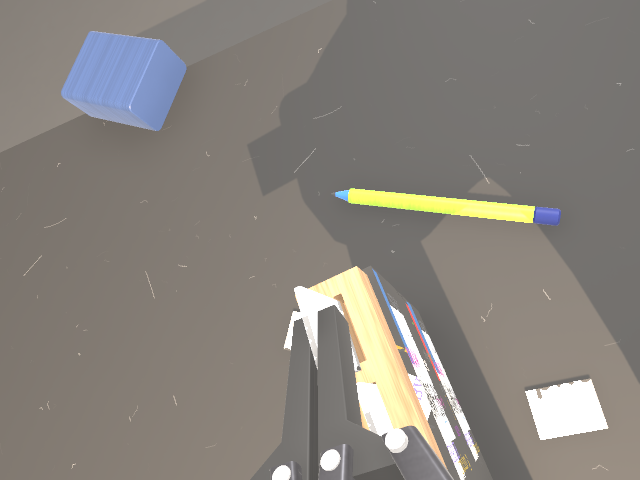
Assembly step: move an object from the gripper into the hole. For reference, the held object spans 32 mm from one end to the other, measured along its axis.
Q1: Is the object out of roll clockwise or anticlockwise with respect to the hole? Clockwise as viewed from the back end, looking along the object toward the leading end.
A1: clockwise
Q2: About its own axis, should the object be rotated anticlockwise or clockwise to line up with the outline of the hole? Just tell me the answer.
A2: anticlockwise
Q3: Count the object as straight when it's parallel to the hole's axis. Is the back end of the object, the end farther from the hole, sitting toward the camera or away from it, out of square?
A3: Away from it
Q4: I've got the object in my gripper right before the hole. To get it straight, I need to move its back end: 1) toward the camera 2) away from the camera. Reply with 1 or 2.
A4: 1
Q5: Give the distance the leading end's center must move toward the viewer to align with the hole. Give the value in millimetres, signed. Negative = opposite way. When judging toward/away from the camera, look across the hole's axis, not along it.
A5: -3
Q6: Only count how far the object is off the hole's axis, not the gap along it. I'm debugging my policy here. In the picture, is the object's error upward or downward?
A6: Downward
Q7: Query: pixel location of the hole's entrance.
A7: (349,327)
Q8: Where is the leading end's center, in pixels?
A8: (347,336)
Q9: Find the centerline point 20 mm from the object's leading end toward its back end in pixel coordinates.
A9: (324,330)
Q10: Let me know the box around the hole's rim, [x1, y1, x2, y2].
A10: [333, 293, 367, 363]
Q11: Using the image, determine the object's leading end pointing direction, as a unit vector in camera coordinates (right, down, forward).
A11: [0.39, 0.25, 0.89]
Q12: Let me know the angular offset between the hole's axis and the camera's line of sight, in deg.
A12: 18
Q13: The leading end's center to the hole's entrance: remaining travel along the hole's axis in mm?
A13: 7 mm
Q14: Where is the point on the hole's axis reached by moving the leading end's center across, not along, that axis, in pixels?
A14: (343,324)
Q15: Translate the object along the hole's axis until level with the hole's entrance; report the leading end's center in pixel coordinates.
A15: (354,338)
